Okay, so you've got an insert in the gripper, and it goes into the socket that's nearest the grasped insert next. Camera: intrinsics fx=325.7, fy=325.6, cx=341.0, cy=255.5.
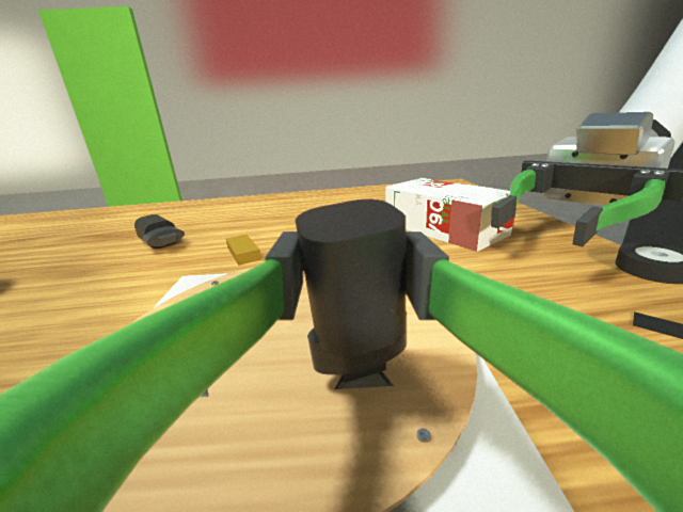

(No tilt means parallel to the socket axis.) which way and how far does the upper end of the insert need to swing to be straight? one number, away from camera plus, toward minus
+5°
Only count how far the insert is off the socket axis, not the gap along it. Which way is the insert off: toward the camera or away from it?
Away from the camera, 2.1 mm.
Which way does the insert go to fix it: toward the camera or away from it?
Toward the camera, 2.1 mm.
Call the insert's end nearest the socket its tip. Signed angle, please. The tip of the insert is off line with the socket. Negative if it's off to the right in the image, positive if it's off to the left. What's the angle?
-2°
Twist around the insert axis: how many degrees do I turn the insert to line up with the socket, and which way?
15°, clockwise
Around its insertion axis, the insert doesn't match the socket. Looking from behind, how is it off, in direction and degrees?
Counter-clockwise by 15°
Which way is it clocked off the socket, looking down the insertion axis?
Counterclockwise
